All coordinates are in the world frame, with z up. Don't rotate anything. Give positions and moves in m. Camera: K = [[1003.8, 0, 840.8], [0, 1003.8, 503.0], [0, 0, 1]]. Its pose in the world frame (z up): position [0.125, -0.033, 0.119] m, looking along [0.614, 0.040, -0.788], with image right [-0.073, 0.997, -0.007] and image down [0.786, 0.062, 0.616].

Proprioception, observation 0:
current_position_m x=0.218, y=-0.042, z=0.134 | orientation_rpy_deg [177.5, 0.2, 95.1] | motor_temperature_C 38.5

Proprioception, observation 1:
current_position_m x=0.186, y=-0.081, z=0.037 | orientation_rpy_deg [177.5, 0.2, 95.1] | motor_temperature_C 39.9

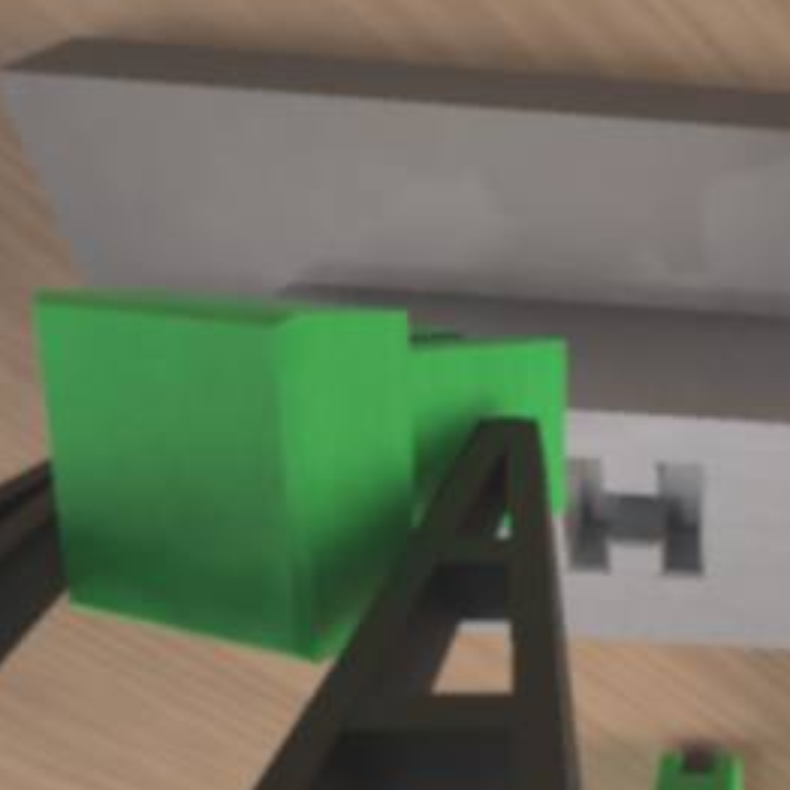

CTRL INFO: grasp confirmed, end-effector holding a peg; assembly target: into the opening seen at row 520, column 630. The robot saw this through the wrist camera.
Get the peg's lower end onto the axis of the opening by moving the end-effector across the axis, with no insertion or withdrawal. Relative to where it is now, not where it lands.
x=0.025, y=0.012, z=0.000
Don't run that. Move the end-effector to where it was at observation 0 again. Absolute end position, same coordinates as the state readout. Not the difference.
x=0.218, y=-0.042, z=0.134
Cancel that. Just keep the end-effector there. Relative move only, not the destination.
x=0.000, y=0.000, z=0.000
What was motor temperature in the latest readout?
39.9 C
